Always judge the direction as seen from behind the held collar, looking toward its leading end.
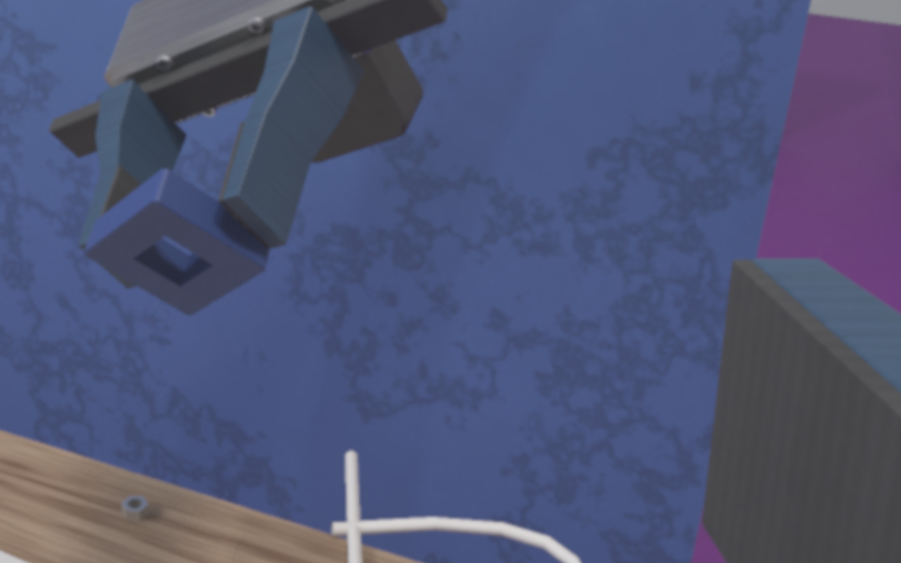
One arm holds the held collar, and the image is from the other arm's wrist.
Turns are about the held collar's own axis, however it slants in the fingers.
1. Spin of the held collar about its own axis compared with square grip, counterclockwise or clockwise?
clockwise
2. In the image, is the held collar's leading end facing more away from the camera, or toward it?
toward
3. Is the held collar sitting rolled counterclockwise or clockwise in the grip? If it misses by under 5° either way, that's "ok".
clockwise
